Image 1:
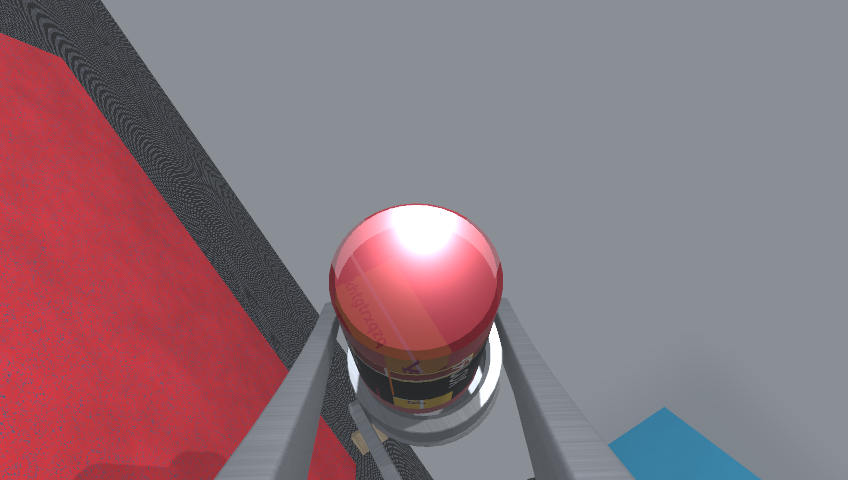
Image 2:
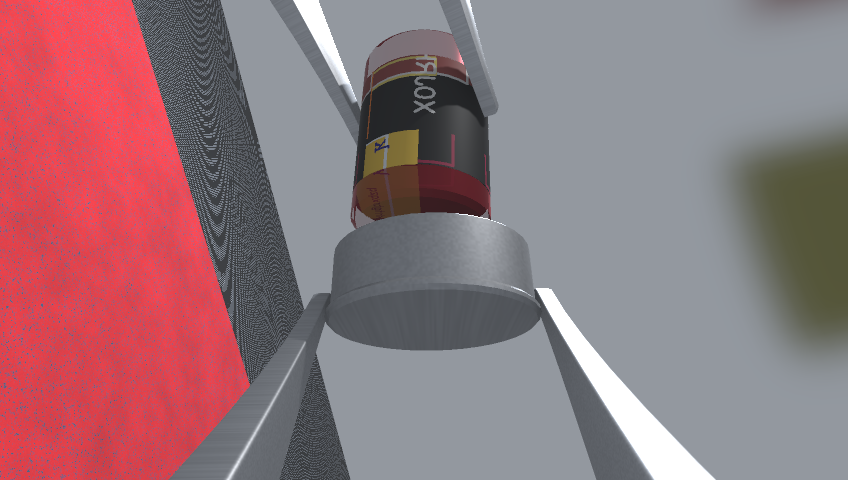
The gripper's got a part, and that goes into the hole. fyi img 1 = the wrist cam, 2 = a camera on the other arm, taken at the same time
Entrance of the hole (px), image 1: (424, 350)
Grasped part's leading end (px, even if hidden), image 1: (417, 351)
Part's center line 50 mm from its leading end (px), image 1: (416, 301)
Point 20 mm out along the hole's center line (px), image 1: (421, 334)
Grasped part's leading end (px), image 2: (420, 228)
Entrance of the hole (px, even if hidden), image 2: (431, 259)
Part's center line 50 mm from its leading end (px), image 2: (424, 114)
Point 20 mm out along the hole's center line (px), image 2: (430, 210)
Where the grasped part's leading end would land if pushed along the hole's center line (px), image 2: (421, 256)
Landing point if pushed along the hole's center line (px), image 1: (419, 359)
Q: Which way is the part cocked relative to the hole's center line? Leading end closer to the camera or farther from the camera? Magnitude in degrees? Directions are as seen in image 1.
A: Farther, 1 degree
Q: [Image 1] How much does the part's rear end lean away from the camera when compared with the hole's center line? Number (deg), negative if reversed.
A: -1
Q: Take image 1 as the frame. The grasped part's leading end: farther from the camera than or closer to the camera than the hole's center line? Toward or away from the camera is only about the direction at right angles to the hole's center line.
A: Closer
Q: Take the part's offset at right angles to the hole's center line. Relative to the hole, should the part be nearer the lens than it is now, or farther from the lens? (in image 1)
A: Farther
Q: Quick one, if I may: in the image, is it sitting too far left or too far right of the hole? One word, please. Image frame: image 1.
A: left
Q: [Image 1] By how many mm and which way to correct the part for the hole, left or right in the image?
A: 2.6 mm right
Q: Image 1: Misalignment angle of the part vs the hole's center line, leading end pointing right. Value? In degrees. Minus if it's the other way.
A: -3
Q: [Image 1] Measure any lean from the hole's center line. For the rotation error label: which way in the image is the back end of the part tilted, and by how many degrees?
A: Right, 3°
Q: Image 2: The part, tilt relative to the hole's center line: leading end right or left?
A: Left
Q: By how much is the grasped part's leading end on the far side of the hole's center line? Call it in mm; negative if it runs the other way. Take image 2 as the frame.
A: -2.3
